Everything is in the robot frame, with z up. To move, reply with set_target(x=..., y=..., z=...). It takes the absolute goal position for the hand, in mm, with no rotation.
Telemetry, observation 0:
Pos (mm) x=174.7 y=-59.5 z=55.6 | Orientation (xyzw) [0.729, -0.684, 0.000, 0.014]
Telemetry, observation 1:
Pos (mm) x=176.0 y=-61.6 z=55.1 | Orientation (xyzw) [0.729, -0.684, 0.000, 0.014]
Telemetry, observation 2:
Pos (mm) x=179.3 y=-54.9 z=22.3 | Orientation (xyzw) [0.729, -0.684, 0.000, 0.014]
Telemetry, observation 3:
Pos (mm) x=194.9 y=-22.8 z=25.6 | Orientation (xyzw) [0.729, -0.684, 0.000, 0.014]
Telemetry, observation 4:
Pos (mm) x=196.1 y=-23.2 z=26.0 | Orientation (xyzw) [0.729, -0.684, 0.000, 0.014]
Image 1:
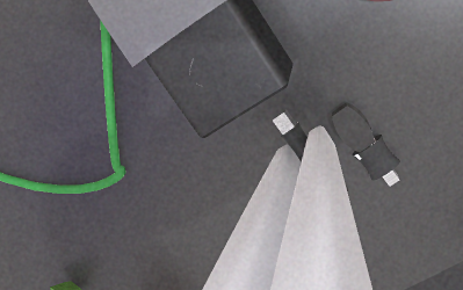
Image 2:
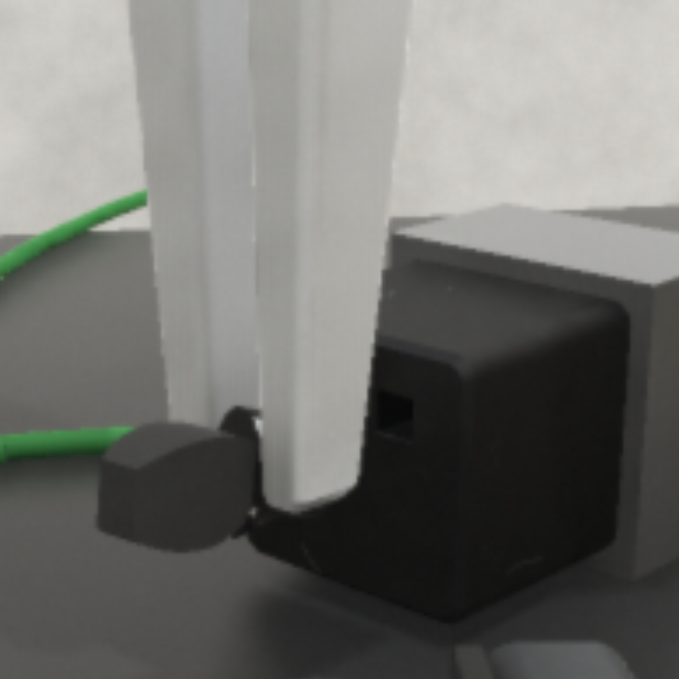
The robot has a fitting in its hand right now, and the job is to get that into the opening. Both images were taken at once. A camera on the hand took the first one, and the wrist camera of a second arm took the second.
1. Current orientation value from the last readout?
[0.729, -0.684, 0.000, 0.014]
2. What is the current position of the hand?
x=196.1 y=-23.2 z=26.0
